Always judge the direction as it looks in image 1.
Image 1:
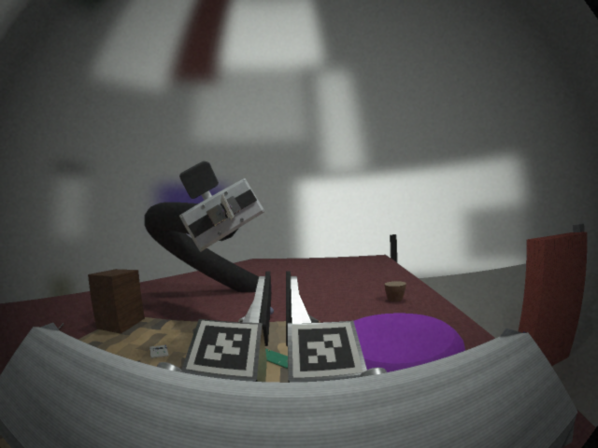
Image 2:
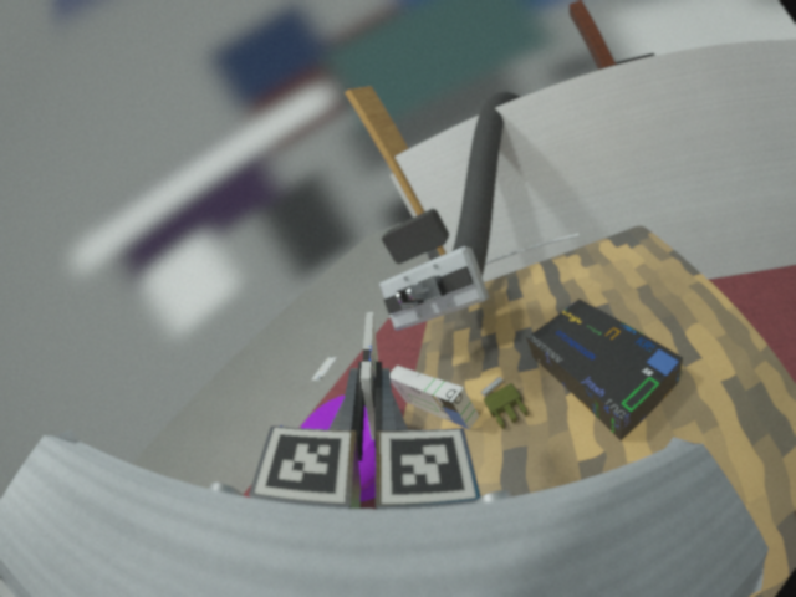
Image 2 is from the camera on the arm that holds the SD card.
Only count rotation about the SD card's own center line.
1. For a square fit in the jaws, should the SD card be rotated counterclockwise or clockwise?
Counterclockwise
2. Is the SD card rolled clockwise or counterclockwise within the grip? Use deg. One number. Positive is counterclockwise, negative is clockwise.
-5
